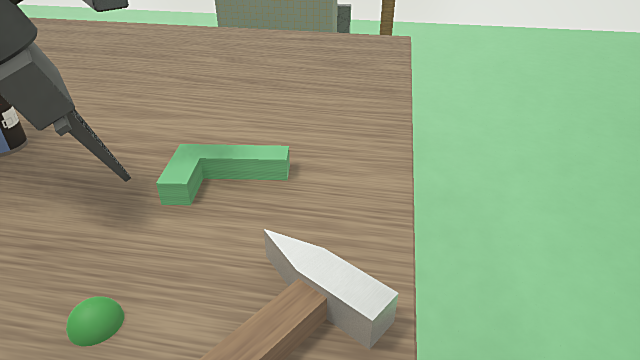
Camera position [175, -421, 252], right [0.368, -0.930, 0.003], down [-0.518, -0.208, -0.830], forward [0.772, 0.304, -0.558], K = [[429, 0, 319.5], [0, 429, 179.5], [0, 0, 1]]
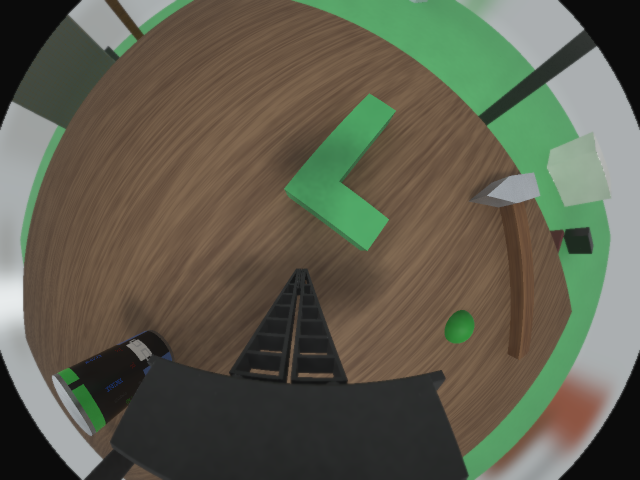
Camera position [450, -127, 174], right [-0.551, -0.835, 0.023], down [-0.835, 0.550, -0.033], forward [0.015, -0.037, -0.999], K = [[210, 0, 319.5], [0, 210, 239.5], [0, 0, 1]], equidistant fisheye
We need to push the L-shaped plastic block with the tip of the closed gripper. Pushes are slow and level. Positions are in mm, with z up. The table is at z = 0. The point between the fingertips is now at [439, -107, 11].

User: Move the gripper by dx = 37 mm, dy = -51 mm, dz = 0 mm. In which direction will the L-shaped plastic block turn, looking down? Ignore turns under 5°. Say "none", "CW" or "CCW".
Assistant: none

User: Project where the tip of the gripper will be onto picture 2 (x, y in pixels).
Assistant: [329, 196]
